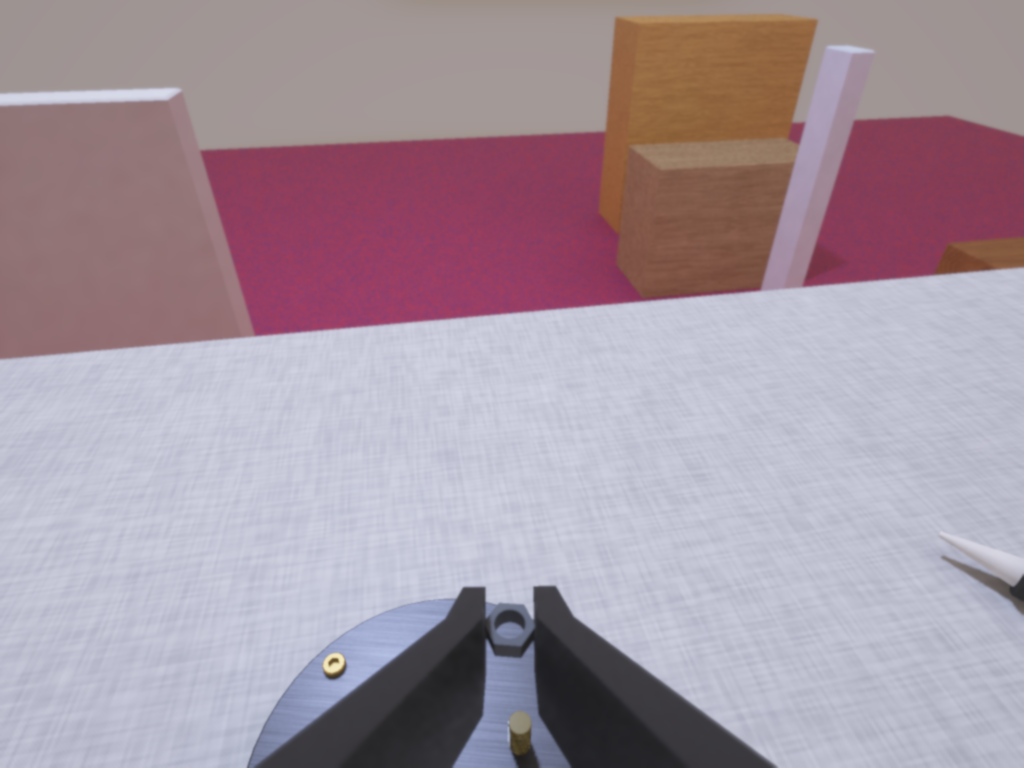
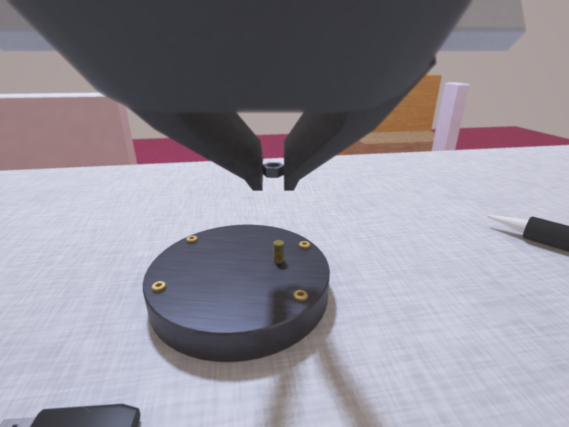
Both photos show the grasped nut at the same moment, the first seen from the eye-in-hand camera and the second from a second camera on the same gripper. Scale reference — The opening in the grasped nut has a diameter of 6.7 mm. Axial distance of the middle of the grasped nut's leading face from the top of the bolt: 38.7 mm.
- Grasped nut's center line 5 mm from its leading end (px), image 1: [509, 623]

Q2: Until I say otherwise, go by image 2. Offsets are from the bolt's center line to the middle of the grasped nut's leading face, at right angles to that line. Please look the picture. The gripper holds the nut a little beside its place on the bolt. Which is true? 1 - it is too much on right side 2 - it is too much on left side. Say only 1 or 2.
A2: 2

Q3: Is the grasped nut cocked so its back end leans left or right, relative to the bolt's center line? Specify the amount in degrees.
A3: 0.1° left

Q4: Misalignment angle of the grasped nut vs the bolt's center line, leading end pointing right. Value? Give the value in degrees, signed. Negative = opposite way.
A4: 0.1

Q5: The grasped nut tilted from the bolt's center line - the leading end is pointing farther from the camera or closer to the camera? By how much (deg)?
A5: 1.0° farther
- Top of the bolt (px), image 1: [520, 722]
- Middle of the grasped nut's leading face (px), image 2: [273, 174]
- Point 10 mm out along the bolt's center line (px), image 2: [278, 226]
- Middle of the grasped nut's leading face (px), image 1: [509, 636]
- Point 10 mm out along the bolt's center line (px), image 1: [520, 702]
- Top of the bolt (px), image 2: [278, 242]
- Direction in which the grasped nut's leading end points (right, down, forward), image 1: [0.00, 0.80, 0.60]
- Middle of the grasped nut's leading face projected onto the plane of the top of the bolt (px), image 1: [510, 722]
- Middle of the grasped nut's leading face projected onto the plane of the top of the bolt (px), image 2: [274, 242]
